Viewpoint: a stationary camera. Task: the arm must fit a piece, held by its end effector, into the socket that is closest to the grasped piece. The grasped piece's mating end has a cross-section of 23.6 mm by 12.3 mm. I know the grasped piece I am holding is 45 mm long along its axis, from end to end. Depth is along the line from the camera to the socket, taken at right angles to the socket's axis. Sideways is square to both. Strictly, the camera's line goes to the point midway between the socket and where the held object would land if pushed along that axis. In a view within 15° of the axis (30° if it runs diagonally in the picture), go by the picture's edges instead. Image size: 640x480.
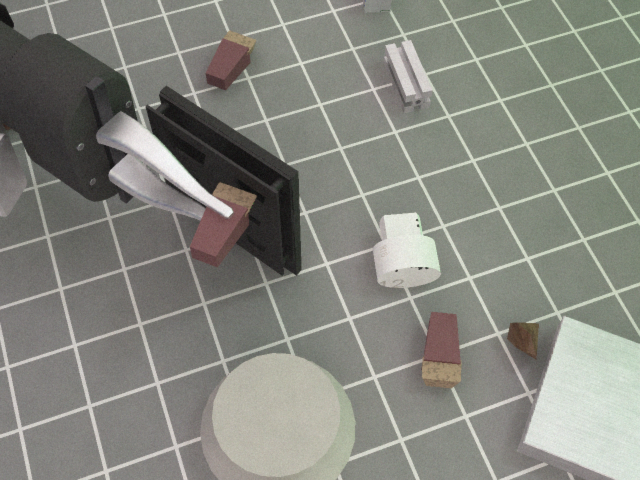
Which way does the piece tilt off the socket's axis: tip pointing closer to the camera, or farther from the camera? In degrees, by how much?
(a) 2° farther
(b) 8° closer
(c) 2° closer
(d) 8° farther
d

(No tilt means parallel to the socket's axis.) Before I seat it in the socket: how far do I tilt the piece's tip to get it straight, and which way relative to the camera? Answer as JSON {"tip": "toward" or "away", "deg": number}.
{"tip": "toward", "deg": 8}

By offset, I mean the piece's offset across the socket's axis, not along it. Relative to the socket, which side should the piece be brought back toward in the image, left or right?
Right

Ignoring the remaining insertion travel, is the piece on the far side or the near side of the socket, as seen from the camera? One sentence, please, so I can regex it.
It is on the far side.

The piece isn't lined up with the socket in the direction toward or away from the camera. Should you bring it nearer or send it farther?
Nearer

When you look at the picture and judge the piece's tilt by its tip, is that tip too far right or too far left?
The tip is too far left.
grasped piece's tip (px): (239, 194)
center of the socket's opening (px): (250, 192)
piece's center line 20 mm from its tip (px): (223, 221)
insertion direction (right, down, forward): [0.61, -0.68, 0.40]
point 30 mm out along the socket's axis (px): (215, 228)
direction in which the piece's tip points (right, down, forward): [0.39, -0.79, 0.48]
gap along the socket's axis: 3.2 mm
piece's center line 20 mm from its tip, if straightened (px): (215, 218)
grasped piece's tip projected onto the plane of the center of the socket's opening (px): (242, 190)
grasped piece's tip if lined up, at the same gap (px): (246, 196)
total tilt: 15°
